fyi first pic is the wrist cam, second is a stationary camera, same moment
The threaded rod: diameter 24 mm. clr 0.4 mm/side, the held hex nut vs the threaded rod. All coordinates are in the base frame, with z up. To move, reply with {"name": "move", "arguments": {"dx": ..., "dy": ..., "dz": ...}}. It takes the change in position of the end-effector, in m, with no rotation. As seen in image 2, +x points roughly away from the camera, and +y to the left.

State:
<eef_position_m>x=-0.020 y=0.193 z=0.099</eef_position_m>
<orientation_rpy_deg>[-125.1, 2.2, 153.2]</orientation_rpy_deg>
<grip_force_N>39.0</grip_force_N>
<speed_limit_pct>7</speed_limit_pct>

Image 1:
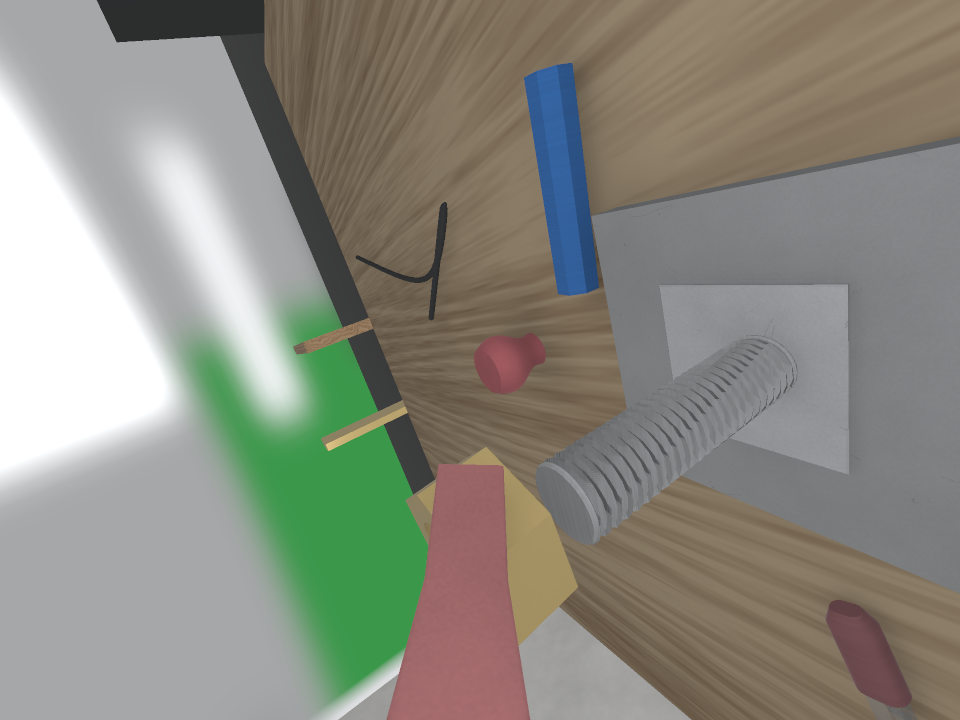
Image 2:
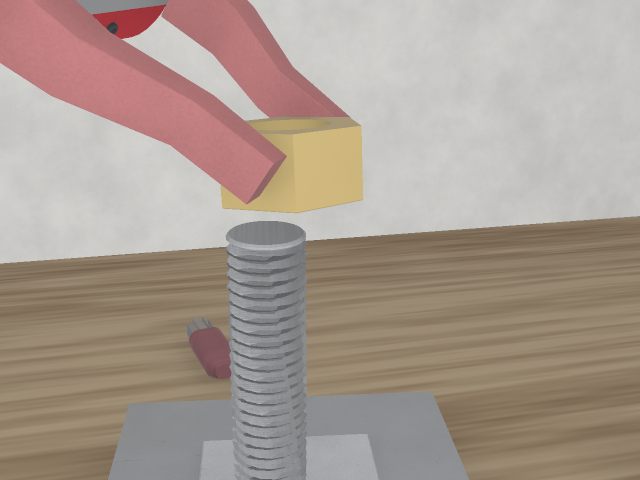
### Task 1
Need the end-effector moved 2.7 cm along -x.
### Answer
{"name": "move", "arguments": {"dx": -0.027, "dy": 0.000, "dz": 0.000}}
